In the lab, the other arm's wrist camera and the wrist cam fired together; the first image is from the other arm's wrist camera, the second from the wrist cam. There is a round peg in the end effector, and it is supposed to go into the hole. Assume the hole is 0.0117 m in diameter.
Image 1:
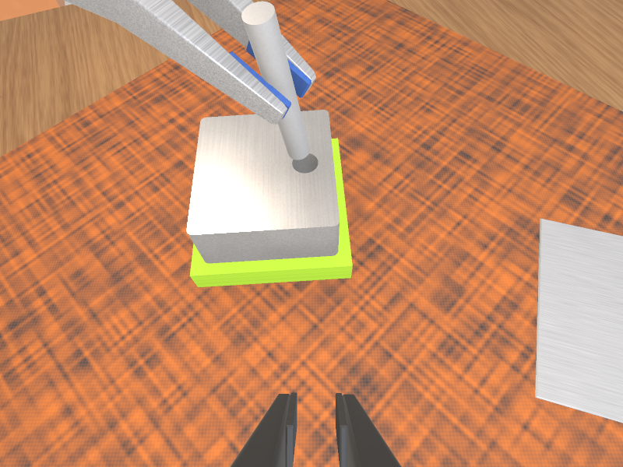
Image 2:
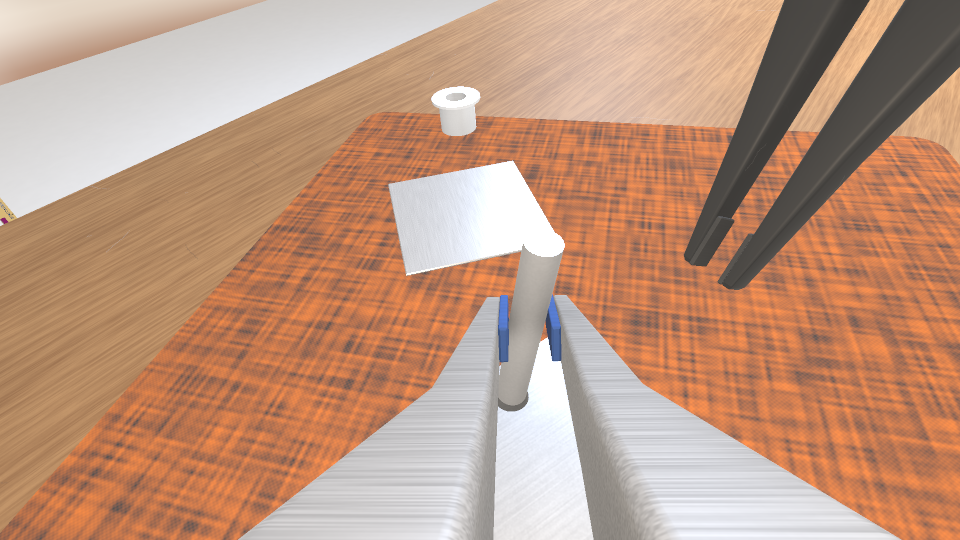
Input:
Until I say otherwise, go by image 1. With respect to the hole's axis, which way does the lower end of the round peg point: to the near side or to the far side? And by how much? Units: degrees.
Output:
5° to the far side
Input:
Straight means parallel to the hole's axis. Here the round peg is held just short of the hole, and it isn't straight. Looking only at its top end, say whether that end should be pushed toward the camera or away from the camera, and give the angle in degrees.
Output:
Away from the camera, 5°
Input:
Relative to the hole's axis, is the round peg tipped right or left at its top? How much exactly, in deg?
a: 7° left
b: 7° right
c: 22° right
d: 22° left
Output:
a
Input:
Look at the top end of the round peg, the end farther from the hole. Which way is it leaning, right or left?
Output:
Left
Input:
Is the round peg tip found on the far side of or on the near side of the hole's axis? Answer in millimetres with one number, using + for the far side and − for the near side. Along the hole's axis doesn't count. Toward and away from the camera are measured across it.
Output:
+1.5
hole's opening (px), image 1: (305, 162)
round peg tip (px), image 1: (298, 150)
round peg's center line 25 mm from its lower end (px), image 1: (287, 110)
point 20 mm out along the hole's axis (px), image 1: (302, 130)
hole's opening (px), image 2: (511, 396)
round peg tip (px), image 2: (511, 391)
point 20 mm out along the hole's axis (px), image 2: (509, 359)
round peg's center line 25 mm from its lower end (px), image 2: (521, 345)
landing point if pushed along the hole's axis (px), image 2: (512, 403)
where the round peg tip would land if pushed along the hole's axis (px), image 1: (299, 160)
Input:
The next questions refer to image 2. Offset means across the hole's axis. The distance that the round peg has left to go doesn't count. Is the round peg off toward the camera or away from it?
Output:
toward
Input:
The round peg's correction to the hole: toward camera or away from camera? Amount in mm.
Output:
Away from camera, 2.7 mm.
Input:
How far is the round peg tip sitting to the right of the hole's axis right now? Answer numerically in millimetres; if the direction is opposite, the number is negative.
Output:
+0.1
